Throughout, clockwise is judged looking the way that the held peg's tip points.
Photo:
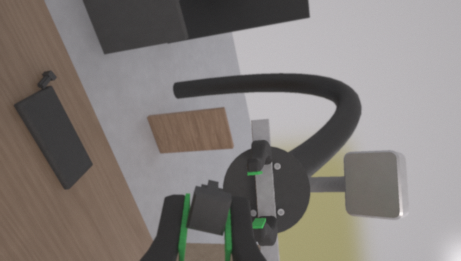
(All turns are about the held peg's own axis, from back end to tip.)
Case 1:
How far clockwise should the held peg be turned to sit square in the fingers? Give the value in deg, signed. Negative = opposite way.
-10.6

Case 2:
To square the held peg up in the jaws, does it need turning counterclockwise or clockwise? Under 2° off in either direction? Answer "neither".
Counterclockwise
